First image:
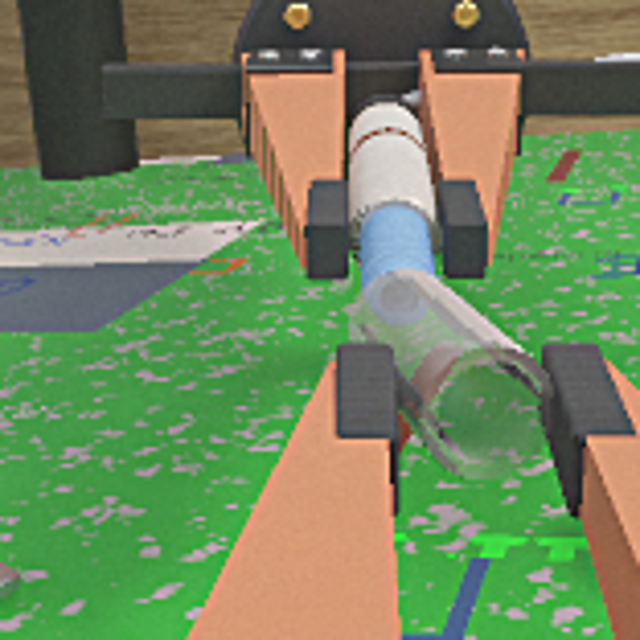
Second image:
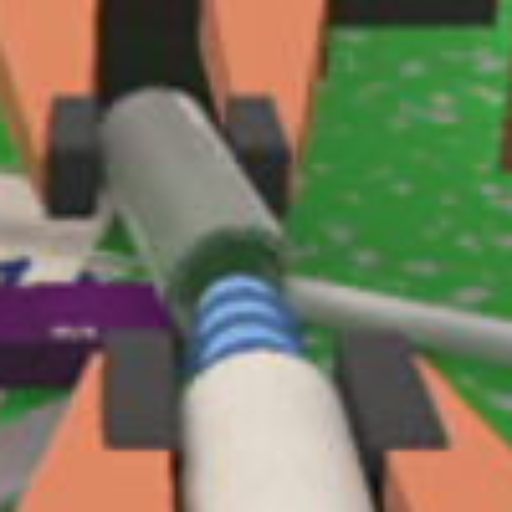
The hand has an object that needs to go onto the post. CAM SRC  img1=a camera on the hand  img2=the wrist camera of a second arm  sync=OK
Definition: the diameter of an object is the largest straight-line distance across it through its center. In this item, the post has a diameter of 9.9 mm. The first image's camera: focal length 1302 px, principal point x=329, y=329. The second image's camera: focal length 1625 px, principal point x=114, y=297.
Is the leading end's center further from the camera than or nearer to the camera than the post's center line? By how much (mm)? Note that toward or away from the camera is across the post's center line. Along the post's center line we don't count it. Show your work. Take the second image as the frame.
The second image: leading end at x=233, y=286, post at x=239, y=317
The first image: leading end at x=401, y=322, post at x=399, y=298
Let g be the gap along the axis, d the offset away from the second image's camera, and s the offset to the right in the second image
s ≈ 0.0 mm
In the second image it looks 2.9 mm out along the axis: 0.39 g - 0.92 d = 2.9
In the first image it looks 2.9 mm out along the axis: 0.37 g + 0.89 d - 0.27 s = 2.9
Solving: g = 7.6 mm, d = 0.1 mm
Final answer: 0.1 mm further

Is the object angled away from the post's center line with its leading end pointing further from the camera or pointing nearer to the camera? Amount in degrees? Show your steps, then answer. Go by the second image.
Leading end at x=233, y=286
30 mm back along its center line: x=160, y=158
If it were straight, that would be at x=215, y=189
The difference has a component of 42.4 px nearer to the camera
At about 8.57 px/mm, that's 42.4 / 8.57 = 4.9 mm
Its tail end leans asin(4.9 / 30) = 9° that way, so its leading end points further from the camera
Final answer: 9 degrees further

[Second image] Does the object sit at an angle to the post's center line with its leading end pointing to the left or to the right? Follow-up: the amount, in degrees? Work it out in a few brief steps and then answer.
Leading end at x=233, y=286
30 mm back along its center line: x=160, y=158
If it were straight, that would be at x=215, y=189
The difference has a component of 48.2 px to the left
At about 8.98 px/mm, that's 48.2 / 8.98 = 5.4 mm
Its tail end leans asin(5.4 / 30) = 10° that way, so its leading end points to the right
Final answer: 10 degrees right

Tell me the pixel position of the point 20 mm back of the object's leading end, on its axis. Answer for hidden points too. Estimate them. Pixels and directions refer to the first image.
x=448, y=371

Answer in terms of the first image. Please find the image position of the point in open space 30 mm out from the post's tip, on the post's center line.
x=409, y=404

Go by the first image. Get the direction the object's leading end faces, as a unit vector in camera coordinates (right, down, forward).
[-0.19, -0.26, 0.95]

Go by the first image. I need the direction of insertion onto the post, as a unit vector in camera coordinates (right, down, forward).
[0.02, -0.39, 0.92]

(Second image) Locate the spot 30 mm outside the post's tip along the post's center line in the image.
x=219, y=210

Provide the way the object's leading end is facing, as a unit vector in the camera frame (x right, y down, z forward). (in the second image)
[0.21, 0.48, -0.85]

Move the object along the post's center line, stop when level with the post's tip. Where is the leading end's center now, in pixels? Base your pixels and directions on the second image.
x=239, y=318

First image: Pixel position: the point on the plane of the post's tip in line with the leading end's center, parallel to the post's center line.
x=399, y=298
